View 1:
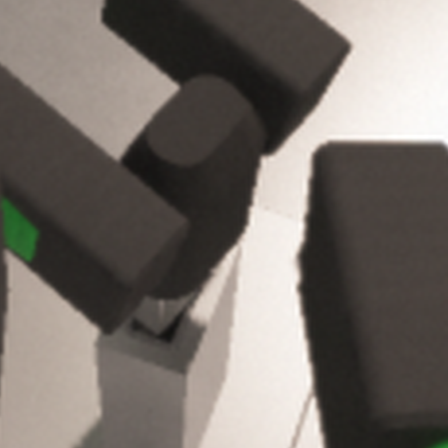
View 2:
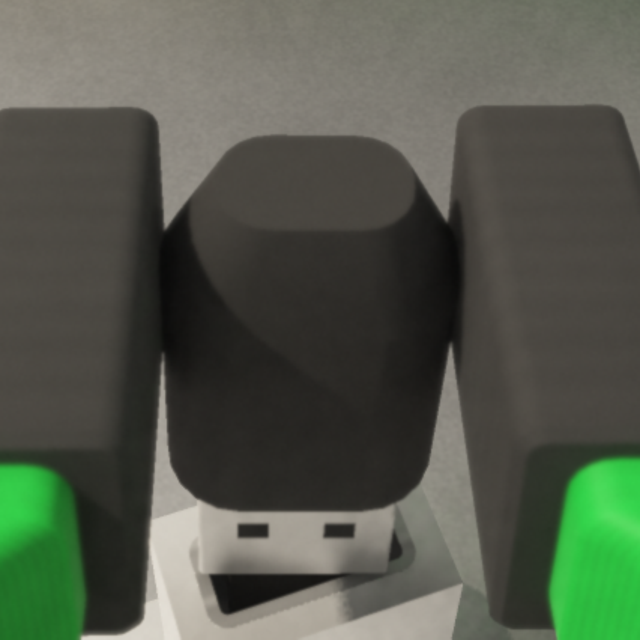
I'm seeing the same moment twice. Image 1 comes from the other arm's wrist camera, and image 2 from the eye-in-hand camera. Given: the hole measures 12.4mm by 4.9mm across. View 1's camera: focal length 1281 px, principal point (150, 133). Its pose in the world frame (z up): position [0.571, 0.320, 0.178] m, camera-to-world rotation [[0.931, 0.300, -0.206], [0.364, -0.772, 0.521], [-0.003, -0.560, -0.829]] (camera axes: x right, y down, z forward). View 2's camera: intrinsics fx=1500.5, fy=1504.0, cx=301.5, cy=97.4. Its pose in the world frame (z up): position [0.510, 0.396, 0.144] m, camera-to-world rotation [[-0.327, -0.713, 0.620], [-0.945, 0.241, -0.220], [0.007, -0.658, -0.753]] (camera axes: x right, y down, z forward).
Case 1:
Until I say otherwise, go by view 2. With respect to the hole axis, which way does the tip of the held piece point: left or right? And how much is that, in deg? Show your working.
Tip at (292, 542)
30 mm back along its center line: (310, 250)
If it were straight, that would be at (294, 280)
The difference has a component of 16.5 px right
At about 19.88 px/mm, that's 16.5 / 19.88 = 0.8 mm
Its top leans asin(0.8 / 30) = 2° that way, so its tip points left
Answer: 2 deg left
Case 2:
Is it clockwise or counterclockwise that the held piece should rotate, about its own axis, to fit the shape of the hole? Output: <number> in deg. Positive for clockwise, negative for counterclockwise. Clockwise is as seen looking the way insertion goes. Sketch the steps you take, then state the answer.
Across its tip, its midline runs from (200, 543) to (384, 542)
Matched to the hole, that would run from (203, 569) to (378, 517)
So it's rolled about 18° clockwise
Answer: -18
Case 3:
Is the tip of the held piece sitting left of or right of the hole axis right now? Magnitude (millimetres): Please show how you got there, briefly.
Tip at (292, 542), hole at (302, 552)
Gap along the axis ≈ 0.4 mm
Pushed straight in, it lands at (292, 545)
Its miss has a component of 9.8 px left
Scale that way ≈ 15.37 px/mm
Offset = 9.8 / 15.37 = 0.6 mm
Answer: 0.6 mm left
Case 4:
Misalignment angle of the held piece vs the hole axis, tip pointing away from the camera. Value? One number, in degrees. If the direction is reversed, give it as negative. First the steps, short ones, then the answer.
If it were straight, the held piece would be seen about 25° from end-on
It's seen about 28° from end-on
Its top leans 28 - 25 = 3° away from the camera, so its tip points toward the camera
Answer: -3
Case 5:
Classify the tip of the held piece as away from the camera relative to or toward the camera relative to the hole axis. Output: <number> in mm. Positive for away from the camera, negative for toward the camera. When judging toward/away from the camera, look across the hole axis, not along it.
0.4
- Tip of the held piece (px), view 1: (177, 285)
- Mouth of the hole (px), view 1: (170, 288)
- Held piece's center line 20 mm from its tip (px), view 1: (186, 201)
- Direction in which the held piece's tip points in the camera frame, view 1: [-0.03, 0.51, 0.86]
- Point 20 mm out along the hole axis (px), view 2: (305, 394)
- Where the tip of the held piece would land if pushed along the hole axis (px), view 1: (177, 286)
